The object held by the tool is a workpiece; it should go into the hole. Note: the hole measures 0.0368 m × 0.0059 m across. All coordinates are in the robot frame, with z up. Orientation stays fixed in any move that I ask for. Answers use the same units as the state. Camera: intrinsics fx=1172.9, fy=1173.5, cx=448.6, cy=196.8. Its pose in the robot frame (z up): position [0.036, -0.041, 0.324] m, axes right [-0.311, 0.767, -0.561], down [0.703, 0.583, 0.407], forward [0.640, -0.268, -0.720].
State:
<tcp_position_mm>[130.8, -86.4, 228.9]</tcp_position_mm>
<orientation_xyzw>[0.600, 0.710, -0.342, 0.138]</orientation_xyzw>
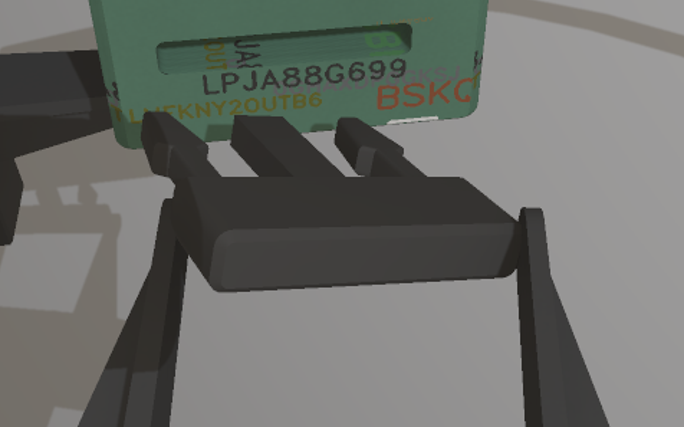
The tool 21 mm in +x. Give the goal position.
[151.8, -86.4, 228.9]
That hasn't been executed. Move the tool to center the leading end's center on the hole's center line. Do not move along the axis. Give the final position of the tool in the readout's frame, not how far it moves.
[126.0, -83.2, 225.2]
